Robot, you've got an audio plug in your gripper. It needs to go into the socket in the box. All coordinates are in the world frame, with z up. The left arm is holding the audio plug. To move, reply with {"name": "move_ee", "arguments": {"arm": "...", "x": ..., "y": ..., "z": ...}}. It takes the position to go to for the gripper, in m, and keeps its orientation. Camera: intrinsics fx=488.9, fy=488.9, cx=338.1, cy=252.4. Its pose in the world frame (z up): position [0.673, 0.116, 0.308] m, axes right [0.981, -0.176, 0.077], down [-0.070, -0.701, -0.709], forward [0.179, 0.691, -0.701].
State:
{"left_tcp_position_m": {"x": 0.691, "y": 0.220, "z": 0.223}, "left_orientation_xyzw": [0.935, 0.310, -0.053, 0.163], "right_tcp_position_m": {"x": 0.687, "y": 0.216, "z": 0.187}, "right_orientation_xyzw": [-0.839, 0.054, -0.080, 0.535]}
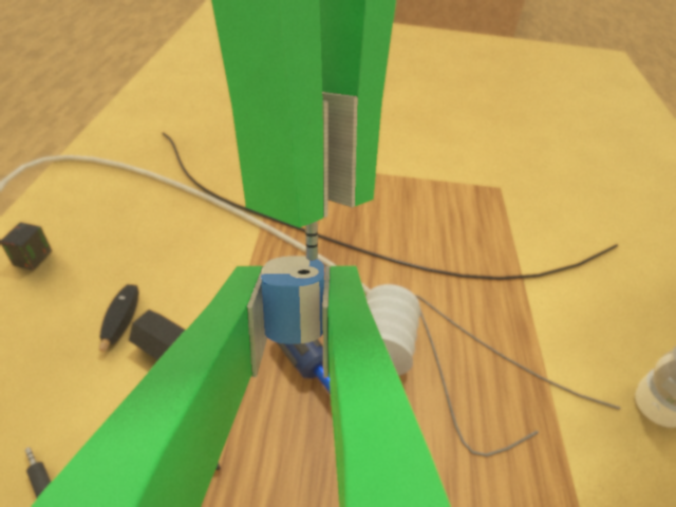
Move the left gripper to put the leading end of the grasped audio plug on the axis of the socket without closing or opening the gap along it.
{"name": "move_ee", "arguments": {"arm": "left", "x": 0.688, "y": 0.218, "z": 0.224}}

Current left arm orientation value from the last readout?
[0.935, 0.310, -0.053, 0.163]
